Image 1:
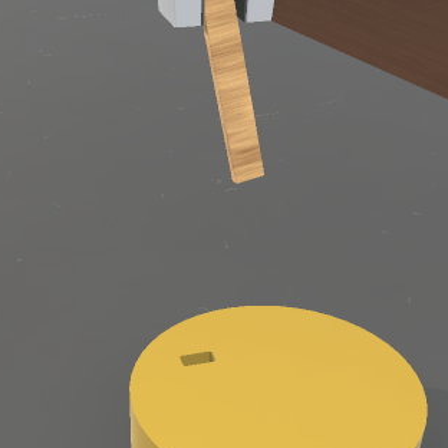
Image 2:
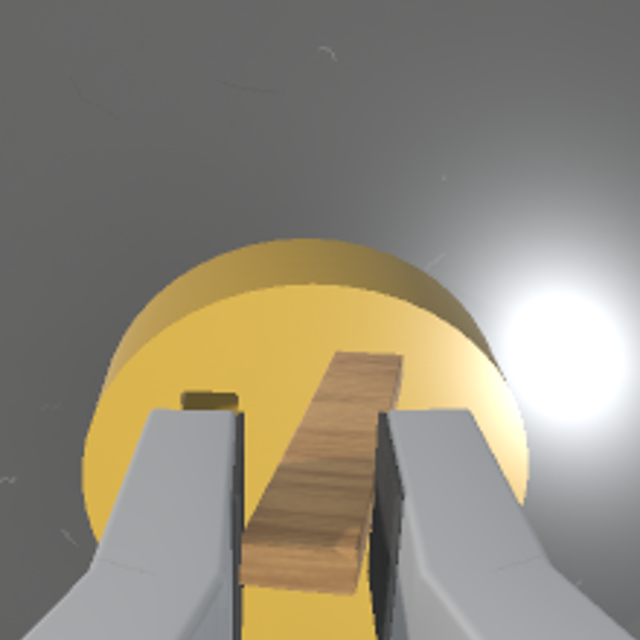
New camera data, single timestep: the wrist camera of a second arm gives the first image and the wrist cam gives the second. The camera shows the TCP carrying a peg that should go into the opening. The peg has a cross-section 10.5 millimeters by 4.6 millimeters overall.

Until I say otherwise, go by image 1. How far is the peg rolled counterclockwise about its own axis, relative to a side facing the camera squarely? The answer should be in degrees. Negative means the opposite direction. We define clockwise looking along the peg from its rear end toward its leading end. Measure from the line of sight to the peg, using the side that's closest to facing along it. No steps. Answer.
+16
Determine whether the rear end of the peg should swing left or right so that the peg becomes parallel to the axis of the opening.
right
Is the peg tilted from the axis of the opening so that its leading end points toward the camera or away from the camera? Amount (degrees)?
7 degrees toward
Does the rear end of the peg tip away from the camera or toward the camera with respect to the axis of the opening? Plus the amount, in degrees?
7 degrees away
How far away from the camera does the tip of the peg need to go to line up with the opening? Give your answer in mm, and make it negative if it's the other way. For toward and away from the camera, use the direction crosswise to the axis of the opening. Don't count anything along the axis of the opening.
-40.4
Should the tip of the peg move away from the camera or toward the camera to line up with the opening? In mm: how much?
40.4 mm toward
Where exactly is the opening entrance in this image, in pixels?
[197, 358]
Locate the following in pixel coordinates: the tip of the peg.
[248, 178]
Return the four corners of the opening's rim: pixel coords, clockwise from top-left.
[178, 356], [211, 351], [216, 361], [183, 366]
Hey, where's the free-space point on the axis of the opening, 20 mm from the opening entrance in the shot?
[199, 310]
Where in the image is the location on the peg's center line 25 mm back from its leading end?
[235, 107]
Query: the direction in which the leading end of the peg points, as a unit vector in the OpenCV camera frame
[0.22, 0.84, 0.49]
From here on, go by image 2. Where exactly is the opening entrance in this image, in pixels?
[209, 404]
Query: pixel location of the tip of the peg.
[368, 366]
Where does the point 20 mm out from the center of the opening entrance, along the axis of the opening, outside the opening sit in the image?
[204, 453]
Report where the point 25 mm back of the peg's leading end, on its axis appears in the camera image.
[351, 415]
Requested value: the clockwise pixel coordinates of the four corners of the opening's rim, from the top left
[180, 391], [238, 392], [238, 417], [181, 416]
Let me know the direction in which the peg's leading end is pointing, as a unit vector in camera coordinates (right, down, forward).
[0.21, -0.04, 0.98]
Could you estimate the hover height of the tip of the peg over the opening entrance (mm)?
49.4
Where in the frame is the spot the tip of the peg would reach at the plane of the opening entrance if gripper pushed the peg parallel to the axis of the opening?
[344, 257]
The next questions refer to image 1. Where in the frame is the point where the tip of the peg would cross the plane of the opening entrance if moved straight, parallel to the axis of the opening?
[239, 297]
